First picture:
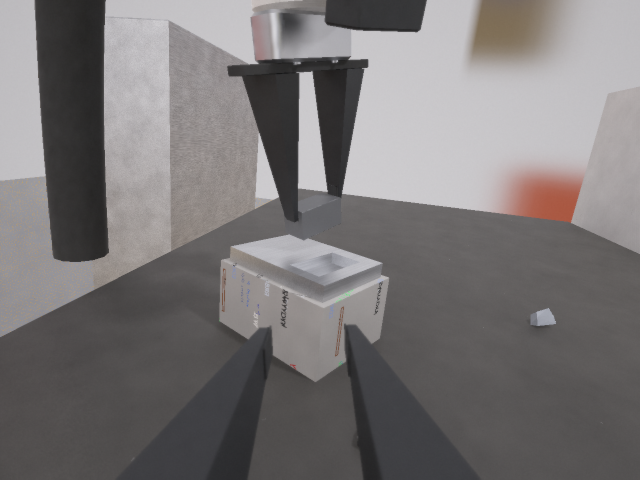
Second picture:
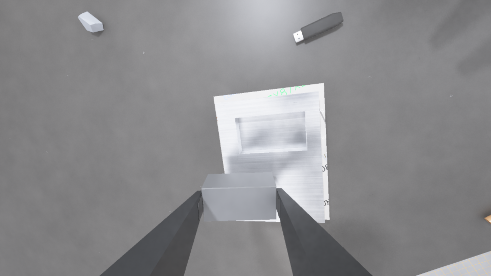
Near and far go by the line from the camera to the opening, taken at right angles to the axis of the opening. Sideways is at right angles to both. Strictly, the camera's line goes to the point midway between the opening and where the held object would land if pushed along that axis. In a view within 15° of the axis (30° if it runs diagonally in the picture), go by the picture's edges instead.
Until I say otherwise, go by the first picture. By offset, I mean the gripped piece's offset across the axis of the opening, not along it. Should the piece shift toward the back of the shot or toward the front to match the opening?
Toward the front
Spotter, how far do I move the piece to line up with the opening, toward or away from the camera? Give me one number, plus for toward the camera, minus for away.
+36.9 mm
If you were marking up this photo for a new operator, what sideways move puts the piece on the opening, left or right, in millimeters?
Right, 11.8 mm
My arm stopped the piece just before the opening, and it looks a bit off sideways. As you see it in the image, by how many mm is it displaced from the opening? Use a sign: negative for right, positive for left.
+11.8 mm
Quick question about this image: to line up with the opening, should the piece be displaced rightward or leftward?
It should be displaced rightward.
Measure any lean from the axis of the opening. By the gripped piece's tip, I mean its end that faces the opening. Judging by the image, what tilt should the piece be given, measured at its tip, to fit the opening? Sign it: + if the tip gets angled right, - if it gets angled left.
-8°
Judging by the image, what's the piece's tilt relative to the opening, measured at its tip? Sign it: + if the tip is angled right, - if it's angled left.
8°
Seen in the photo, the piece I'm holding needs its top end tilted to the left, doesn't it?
No
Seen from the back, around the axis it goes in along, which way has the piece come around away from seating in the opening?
Clockwise
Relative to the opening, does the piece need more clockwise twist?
No.
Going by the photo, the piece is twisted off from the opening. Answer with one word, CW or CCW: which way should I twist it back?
CCW
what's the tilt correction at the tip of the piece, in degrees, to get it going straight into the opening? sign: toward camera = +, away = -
+10°
